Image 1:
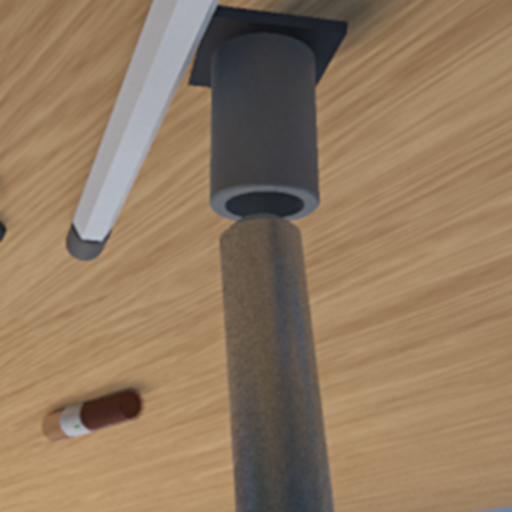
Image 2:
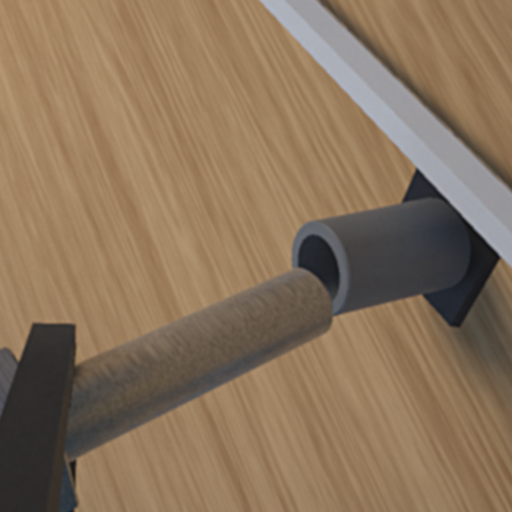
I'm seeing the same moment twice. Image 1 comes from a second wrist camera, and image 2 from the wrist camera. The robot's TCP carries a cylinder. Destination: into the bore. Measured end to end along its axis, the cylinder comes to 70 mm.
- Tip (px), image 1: [259, 228]
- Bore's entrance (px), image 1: [264, 205]
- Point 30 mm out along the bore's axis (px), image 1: [266, 377]
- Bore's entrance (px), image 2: [318, 269]
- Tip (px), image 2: [314, 298]
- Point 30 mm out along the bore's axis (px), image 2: [182, 299]
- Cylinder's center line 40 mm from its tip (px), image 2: [133, 383]
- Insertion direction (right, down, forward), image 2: [0.92, -0.19, 0.34]
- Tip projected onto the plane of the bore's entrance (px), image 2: [348, 290]
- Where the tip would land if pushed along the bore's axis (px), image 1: [259, 185]
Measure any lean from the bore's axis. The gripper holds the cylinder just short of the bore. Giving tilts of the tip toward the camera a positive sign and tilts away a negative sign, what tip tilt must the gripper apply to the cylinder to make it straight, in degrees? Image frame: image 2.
+5°
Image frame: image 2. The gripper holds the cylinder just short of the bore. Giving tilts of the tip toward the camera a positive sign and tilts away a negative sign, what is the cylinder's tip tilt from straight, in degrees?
-5°
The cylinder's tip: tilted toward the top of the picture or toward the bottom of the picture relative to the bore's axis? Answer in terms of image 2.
Up
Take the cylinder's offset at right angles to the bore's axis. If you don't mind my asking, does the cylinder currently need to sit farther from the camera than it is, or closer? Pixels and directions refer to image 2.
farther
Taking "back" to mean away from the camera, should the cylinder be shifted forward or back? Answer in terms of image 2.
back
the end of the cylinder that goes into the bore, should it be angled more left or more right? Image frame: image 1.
right
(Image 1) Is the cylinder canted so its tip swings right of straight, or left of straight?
Left
